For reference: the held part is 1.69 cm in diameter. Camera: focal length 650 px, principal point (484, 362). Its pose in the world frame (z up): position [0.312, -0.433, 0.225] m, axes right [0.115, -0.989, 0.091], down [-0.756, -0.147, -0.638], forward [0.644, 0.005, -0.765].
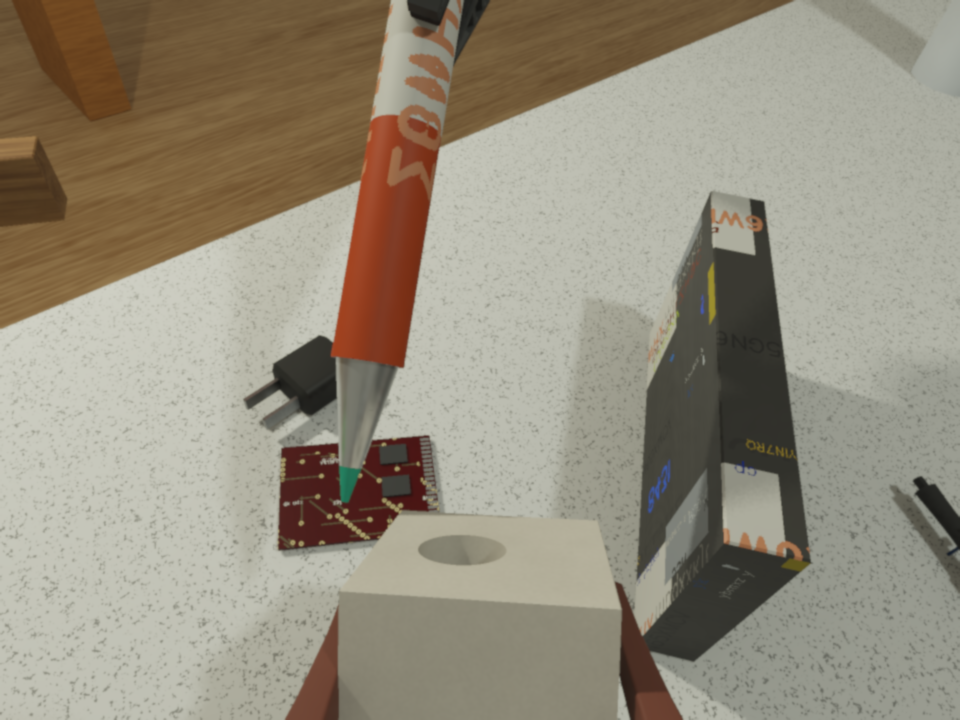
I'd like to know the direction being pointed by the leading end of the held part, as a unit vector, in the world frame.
[-0.81, 0.00, -0.59]

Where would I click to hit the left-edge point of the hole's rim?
(417, 549)

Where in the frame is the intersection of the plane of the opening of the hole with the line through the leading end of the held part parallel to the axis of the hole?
(344, 514)

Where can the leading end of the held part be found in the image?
(344, 501)

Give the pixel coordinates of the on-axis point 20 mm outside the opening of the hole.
(464, 447)

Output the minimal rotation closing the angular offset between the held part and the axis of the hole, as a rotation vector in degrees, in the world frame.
[-4, -7, 6]

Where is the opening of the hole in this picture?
(462, 549)

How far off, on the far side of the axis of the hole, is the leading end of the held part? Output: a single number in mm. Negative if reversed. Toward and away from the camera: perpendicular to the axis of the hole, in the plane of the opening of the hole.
24.4

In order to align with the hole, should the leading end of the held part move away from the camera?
No

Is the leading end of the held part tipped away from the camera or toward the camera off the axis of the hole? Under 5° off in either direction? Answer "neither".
Toward

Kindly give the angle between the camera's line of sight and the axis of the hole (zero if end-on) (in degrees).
71°

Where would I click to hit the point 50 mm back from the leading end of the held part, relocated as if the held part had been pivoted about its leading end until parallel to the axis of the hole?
(347, 280)

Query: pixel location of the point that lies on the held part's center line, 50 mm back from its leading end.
(380, 286)

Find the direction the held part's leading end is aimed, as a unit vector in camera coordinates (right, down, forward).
[-0.15, 0.99, -0.07]

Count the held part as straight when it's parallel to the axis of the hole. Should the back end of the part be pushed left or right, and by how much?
Left, 8°

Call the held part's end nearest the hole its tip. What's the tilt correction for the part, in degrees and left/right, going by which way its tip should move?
8° right

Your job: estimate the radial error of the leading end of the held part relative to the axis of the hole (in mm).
34.7 mm

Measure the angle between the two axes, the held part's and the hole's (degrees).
10°
